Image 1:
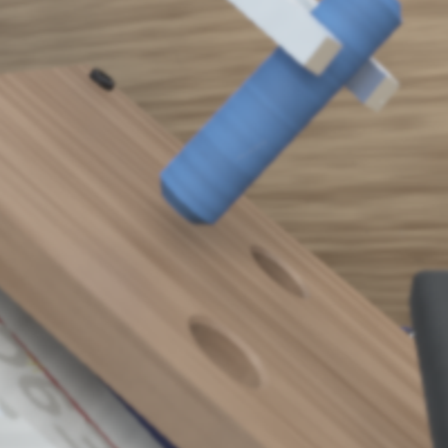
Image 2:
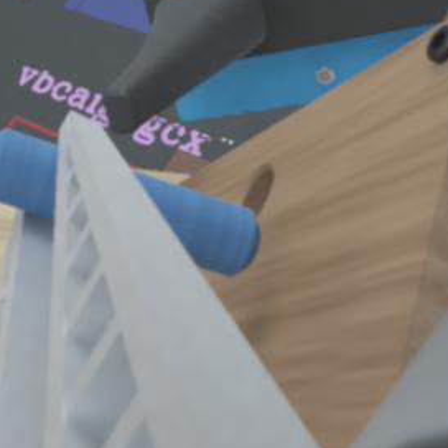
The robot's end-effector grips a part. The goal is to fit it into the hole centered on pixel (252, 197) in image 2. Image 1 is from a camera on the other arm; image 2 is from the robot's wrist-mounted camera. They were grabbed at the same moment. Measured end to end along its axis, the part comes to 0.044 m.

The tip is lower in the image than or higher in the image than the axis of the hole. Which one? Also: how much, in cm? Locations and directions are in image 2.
lower, 0.75 cm

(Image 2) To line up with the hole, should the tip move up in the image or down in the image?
up

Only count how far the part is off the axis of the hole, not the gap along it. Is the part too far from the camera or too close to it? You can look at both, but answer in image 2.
Too close to the camera, by 23.2 mm.
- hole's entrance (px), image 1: [228, 351]
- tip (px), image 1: [178, 208]
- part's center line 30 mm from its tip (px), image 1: [318, 57]
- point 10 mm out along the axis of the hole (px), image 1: [276, 293]
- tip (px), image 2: [250, 246]
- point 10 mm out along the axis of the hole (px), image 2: [204, 172]
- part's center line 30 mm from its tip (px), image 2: [67, 186]
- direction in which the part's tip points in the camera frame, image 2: [0.94, 0.31, 0.10]
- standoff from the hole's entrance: 0.54 cm
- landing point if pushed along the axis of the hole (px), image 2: [280, 261]
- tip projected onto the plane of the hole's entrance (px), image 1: [156, 235]

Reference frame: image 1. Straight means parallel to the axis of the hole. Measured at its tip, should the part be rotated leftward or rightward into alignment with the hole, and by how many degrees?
Rightward, 4°
